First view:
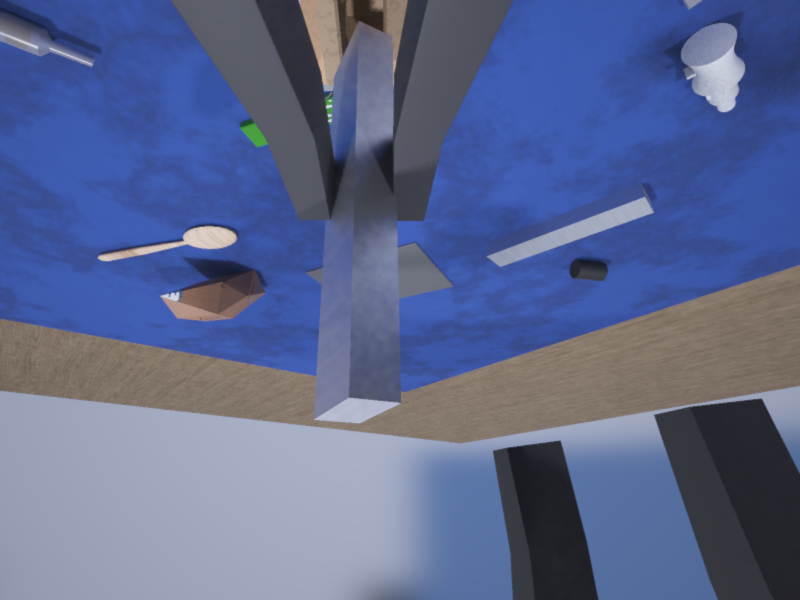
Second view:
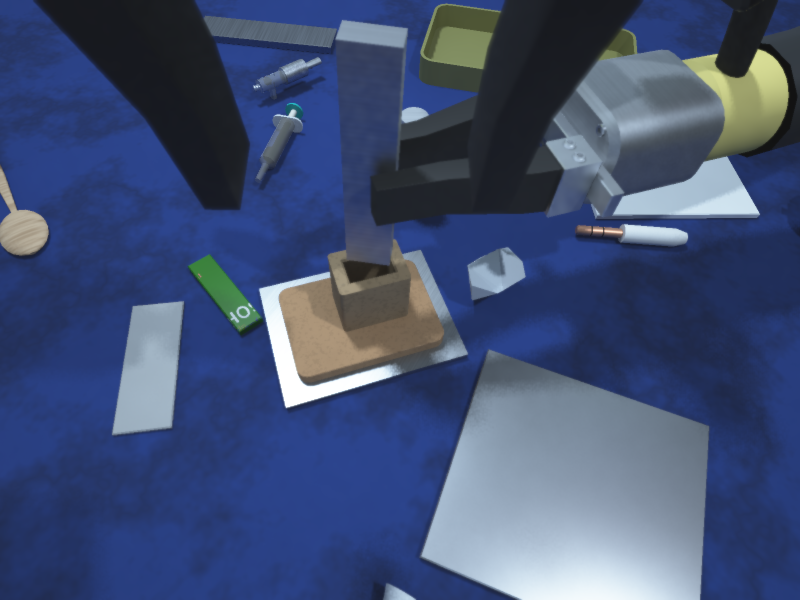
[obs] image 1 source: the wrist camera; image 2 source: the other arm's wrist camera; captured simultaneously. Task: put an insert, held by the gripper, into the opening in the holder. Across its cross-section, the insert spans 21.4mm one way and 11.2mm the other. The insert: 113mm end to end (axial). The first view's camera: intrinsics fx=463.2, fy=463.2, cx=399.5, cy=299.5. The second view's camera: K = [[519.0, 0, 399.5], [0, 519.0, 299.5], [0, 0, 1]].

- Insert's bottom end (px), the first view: (362, 57)
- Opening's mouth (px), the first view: (361, 38)
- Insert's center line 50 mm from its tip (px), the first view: (359, 180)
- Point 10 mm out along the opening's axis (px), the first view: (361, 58)
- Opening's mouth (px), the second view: (369, 265)
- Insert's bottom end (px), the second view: (369, 253)
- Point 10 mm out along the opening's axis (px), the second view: (368, 253)
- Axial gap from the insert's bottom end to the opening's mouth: 0.010 m
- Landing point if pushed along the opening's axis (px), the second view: (370, 266)
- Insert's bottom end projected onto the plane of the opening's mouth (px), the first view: (362, 36)
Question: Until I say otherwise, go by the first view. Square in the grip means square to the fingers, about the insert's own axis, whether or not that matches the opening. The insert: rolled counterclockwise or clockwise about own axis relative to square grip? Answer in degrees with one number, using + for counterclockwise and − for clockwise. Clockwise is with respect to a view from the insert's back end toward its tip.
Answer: -26
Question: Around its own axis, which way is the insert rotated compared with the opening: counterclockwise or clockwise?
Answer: Clockwise
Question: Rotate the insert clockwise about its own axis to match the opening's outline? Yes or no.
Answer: No
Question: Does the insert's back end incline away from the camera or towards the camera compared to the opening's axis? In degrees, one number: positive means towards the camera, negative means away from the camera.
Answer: 1
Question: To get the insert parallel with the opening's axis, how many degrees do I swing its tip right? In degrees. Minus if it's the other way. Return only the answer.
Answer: 1
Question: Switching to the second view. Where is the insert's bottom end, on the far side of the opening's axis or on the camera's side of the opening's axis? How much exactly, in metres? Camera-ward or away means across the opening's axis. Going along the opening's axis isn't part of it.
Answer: 0.000 m
